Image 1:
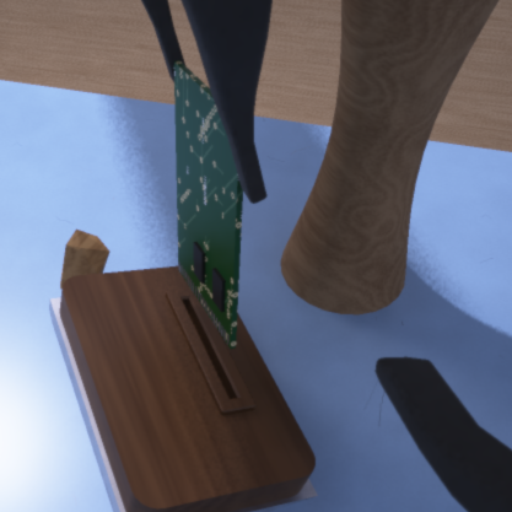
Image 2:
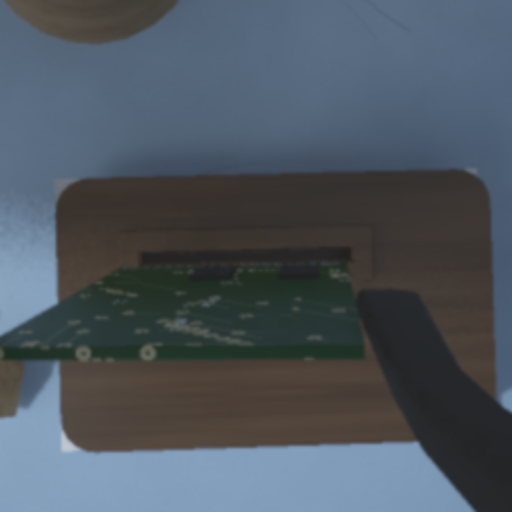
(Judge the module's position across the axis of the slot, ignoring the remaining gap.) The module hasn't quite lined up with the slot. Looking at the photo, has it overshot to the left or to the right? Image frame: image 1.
It has overshot to the left.
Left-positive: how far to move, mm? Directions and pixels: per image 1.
-4.6 mm
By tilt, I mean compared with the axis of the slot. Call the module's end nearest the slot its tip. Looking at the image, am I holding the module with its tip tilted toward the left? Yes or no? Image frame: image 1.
No
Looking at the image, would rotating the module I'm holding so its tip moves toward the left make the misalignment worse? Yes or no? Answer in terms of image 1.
No
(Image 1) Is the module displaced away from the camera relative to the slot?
Yes
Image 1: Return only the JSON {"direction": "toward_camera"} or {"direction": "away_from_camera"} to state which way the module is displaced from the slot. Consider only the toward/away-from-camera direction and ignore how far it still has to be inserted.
{"direction": "away_from_camera"}
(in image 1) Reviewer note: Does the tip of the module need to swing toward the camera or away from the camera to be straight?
The tip needs to swing 3° away from the camera.
